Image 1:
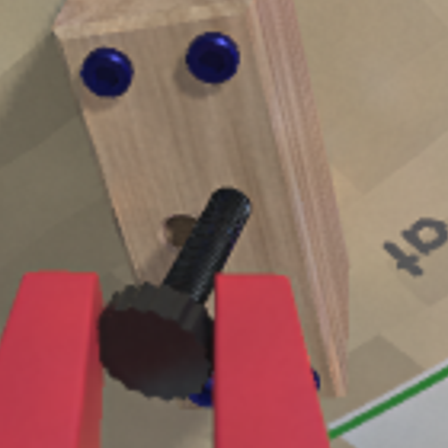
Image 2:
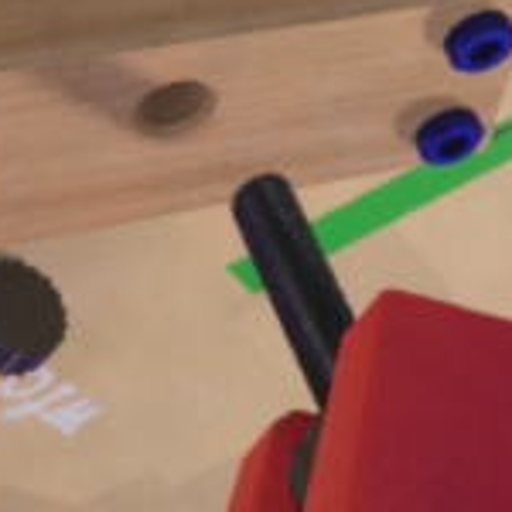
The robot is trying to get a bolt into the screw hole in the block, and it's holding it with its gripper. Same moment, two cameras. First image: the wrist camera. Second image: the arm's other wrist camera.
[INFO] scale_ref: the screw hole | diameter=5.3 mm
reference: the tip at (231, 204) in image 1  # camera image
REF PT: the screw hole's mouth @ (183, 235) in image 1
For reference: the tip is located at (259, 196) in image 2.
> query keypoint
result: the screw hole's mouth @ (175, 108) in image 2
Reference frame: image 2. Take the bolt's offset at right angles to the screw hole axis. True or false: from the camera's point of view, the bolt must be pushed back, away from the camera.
False

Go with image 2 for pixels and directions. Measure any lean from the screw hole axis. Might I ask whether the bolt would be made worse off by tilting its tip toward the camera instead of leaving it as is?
No

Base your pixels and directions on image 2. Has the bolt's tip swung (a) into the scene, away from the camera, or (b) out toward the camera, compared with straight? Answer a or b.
a

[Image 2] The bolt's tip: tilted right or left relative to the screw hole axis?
Left

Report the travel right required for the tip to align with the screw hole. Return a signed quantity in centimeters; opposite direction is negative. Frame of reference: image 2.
-0.41

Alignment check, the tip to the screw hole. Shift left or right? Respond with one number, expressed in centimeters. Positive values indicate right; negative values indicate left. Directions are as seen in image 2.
-0.41
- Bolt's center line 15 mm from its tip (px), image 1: (188, 285)
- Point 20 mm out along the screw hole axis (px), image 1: (156, 349)
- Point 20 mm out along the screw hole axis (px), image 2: (245, 362)
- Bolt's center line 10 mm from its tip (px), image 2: (306, 296)
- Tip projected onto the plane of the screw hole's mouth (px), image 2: (247, 156)
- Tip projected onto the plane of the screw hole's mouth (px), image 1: (234, 185)

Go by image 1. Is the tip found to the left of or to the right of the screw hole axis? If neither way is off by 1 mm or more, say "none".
Right
